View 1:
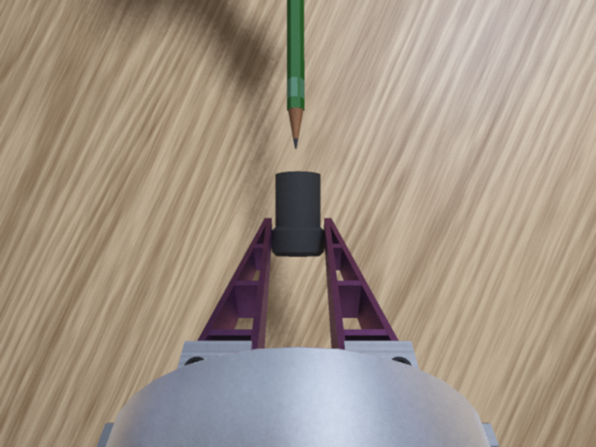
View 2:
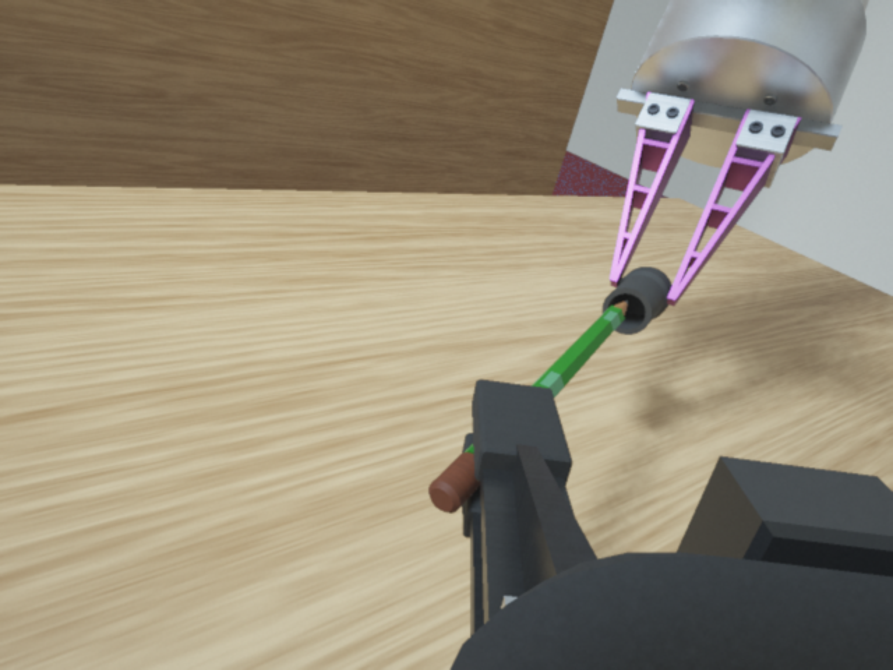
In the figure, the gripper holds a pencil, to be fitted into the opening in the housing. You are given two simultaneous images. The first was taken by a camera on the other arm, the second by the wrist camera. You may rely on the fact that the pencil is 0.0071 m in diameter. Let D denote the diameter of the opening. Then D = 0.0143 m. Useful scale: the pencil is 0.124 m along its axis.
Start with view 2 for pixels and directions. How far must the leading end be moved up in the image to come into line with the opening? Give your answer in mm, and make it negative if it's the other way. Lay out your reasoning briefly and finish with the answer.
Leading end at (627, 301), opening at (626, 311)
Gap along the axis ≈ 9.3 mm
Pushed straight in, it lands at (633, 295)
Its miss has a component of 17.4 px up in the image
Scale that way ≈ 2.56 px/mm
Offset = 17.4 / 2.56 = 6.8 mm
Final answer: -6.8

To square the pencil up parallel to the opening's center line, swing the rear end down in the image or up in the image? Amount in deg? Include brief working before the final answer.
Leading end at (627, 301)
50 mm back along its center line: (578, 353)
If it were straight, that would be at (580, 346)
The difference has a component of 7.0 px down in the image
At about 3.21 px/mm, that's 7.0 / 3.21 = 2.2 mm
Its rear end leans asin(2.2 / 50) = 3° that way, so its leading end points up in the image
Final answer: up, 3 degrees

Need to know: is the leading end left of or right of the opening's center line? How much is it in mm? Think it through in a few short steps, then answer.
Leading end at (627, 301), opening at (626, 311)
Gap along the axis ≈ 9.3 mm
Pushed straight in, it lands at (633, 295)
Its miss has a component of 5.6 px right
Scale that way ≈ 2.73 px/mm
Offset = 5.6 / 2.73 = 2.1 mm
Final answer: right, 2.1 mm

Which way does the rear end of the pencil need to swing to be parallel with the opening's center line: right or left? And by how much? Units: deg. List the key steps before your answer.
Leading end at (627, 301)
50 mm back along its center line: (578, 353)
If it were straight, that would be at (580, 346)
The difference has a component of 0.9 px left
At about 3.42 px/mm, that's 0.9 / 3.42 = 0.3 mm
Its rear end leans asin(0.3 / 50) = 0° that way
Final answer: 0 degrees
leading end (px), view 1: (295, 148)
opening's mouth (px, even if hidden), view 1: (297, 175)
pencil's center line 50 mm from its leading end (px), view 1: (295, 27)
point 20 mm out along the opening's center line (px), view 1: (297, 126)
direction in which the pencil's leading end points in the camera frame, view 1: [0.00, 1.00, -0.09]
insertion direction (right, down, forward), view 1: [0.00, 1.00, -0.04]
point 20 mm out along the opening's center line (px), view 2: (610, 327)
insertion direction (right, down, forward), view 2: [0.53, -0.31, 0.79]
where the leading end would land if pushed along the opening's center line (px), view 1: (295, 172)

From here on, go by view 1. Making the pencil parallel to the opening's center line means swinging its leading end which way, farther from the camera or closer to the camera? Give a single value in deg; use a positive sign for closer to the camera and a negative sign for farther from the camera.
-3

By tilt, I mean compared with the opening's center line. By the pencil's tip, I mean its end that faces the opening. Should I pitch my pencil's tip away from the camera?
Yes.
